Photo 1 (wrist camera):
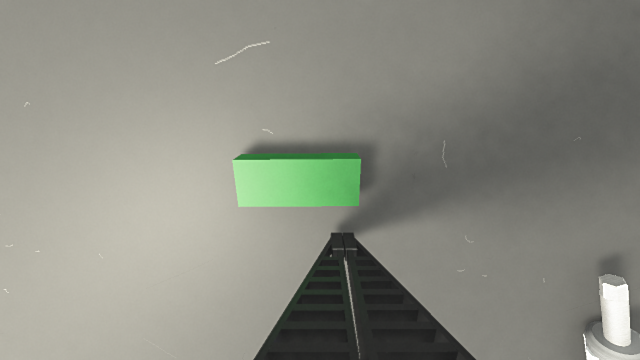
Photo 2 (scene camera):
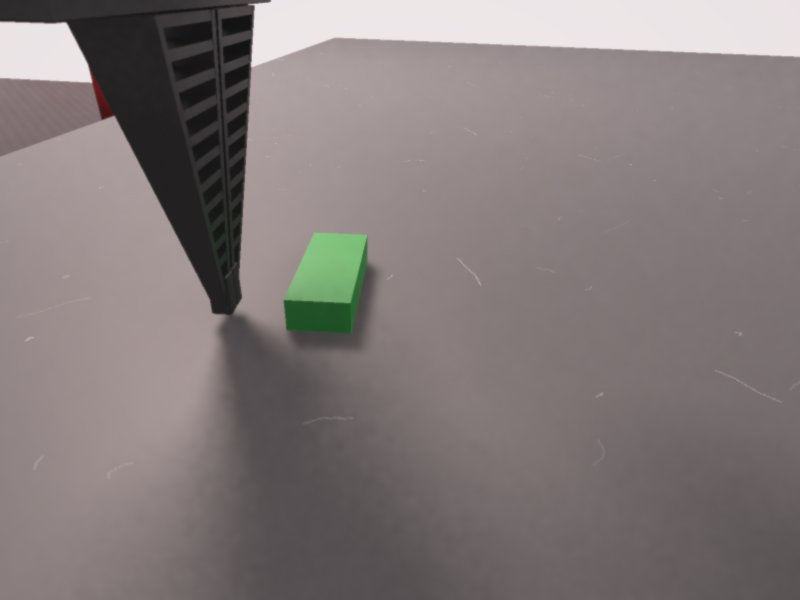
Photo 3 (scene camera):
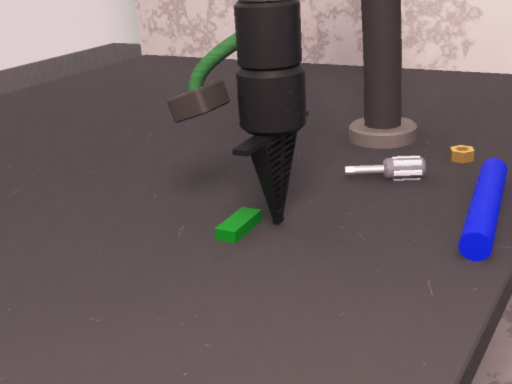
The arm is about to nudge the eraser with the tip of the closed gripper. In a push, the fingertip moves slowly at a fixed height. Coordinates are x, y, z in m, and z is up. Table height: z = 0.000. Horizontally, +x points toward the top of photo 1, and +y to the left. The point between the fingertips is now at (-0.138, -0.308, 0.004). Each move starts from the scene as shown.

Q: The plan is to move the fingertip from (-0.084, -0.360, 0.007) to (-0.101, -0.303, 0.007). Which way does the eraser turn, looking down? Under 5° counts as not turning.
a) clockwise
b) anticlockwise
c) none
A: c

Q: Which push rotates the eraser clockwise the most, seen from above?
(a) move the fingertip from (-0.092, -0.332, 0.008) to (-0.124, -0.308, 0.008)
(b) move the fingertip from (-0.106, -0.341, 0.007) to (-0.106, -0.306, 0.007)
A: (a)

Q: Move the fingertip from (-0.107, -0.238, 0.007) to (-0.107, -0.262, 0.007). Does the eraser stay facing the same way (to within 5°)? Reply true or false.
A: true

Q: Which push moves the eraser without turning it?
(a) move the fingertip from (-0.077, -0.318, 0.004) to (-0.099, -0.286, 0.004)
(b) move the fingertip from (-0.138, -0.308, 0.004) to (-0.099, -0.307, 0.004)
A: (a)

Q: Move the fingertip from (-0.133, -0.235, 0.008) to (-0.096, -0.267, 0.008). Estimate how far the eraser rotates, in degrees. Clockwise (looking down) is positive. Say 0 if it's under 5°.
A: 21

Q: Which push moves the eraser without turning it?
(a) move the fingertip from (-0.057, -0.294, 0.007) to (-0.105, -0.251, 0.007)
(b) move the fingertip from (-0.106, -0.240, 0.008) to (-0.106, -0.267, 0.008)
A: (b)
